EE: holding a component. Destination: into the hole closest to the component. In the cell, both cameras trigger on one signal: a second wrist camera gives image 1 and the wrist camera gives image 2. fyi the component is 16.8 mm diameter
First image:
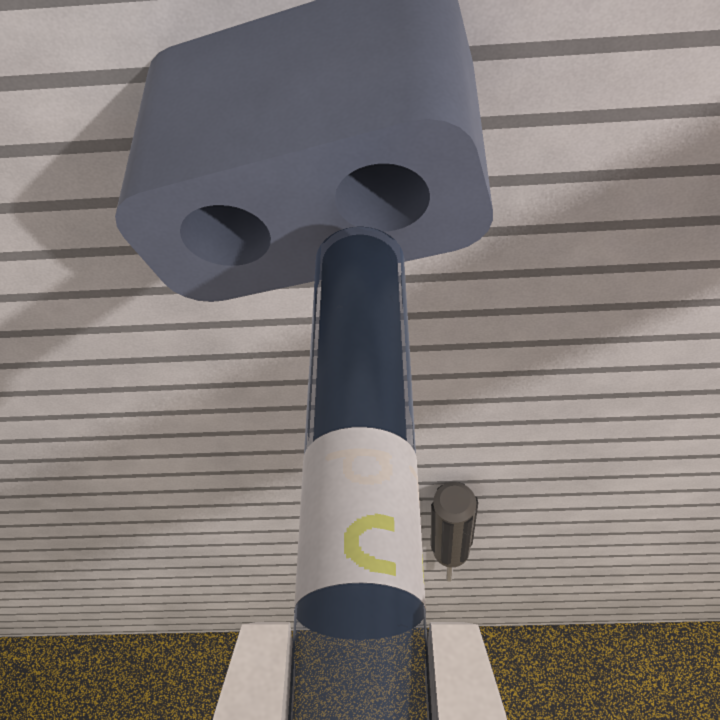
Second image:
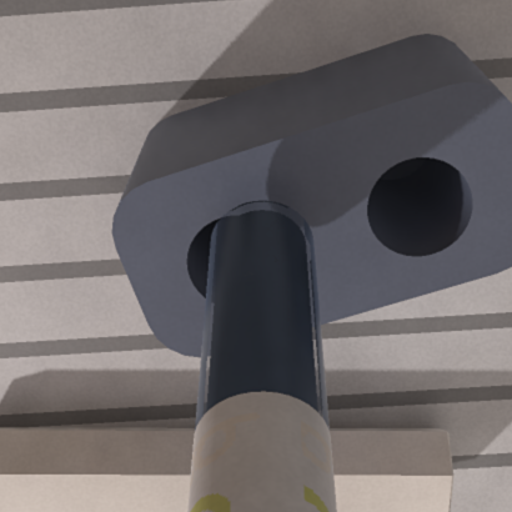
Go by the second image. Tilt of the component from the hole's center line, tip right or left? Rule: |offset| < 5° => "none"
none
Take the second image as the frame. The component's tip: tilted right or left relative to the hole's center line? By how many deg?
Left, 1°
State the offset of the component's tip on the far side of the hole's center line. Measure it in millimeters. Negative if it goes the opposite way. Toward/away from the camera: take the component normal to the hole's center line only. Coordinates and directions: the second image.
-7
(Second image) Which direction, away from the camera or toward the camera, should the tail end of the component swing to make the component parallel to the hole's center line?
Toward
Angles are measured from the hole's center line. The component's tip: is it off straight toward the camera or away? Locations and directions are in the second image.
Toward, by 10°.
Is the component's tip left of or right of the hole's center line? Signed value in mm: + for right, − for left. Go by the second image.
+4
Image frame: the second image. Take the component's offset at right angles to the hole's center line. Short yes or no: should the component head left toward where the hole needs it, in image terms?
Yes
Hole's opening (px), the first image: [382, 199]
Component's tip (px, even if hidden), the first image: [360, 258]
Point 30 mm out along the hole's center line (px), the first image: [386, 330]
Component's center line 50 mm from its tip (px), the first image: [360, 480]
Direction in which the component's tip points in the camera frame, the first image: [0.00, -0.74, 0.68]
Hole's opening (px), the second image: [238, 263]
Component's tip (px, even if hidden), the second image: [262, 242]
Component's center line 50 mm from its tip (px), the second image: [262, 462]
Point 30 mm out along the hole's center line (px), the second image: [232, 344]
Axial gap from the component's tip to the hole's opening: 8 mm
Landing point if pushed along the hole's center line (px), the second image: [262, 224]
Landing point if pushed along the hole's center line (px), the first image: [359, 226]
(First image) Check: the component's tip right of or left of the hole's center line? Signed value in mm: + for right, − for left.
-4
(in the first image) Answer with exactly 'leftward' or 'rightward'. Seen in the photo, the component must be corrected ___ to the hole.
rightward
